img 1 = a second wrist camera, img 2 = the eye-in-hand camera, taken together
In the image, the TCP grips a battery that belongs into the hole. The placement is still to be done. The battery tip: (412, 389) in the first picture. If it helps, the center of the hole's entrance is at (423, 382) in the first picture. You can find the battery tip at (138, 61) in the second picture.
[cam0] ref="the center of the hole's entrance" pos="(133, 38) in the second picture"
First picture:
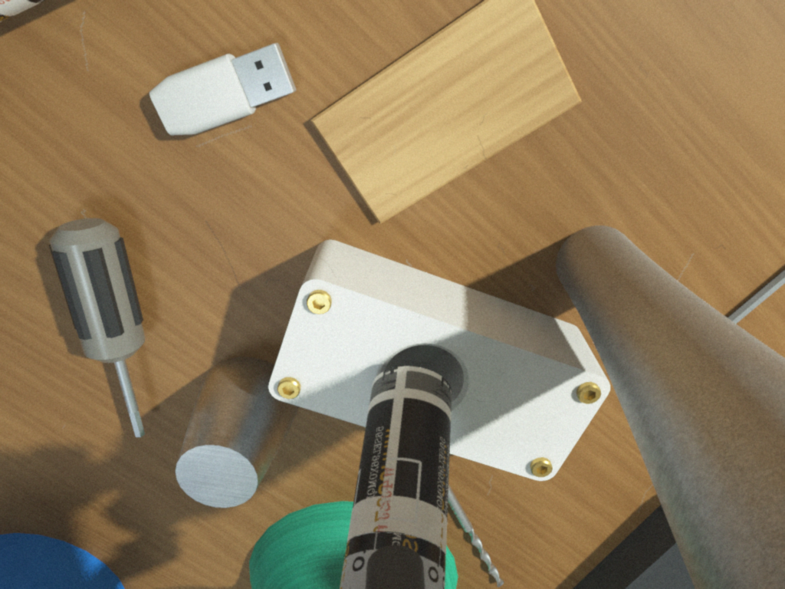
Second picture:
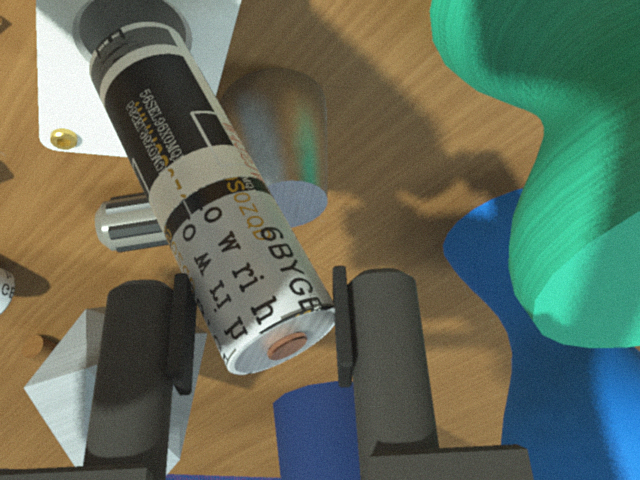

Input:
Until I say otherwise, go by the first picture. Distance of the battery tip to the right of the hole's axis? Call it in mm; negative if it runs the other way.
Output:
-3
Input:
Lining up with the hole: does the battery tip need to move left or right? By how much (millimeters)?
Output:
3 mm right
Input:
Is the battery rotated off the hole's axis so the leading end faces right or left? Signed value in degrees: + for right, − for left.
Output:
6
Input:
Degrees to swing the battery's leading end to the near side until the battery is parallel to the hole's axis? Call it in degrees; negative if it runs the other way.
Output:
-19
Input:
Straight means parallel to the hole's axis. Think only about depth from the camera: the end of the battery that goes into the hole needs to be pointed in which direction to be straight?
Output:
Away from the camera
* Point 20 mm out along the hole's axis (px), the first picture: (425, 430)
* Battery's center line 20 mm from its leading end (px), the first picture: (405, 459)
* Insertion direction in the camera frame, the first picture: [0.02, -0.43, 0.90]
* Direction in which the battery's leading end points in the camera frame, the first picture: [0.11, -0.70, 0.70]
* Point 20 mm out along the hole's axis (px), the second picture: (133, 109)
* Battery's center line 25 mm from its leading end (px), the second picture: (183, 148)
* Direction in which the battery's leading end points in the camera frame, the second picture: [-0.47, -0.79, 0.40]
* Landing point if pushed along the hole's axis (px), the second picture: (138, 49)
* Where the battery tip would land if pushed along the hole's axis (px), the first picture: (411, 382)
